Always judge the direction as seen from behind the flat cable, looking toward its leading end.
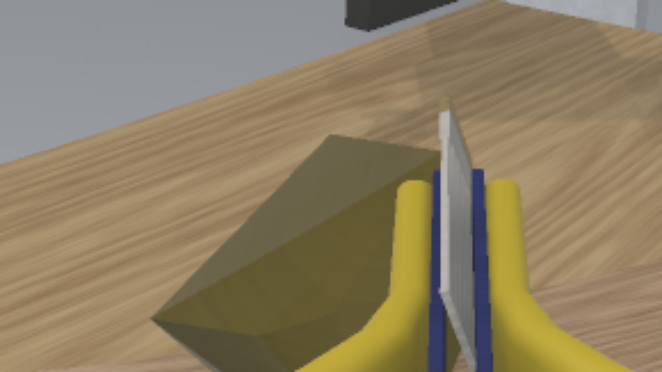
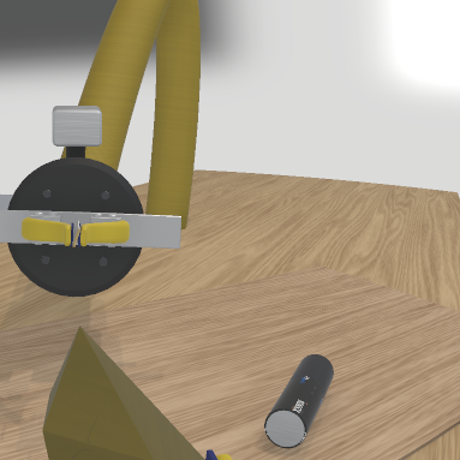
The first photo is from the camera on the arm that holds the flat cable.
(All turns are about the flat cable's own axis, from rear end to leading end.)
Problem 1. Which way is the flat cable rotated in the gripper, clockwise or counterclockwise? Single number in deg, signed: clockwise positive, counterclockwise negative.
-16.4

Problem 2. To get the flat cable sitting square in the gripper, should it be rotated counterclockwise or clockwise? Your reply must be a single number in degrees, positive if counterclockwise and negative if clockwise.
-16.4
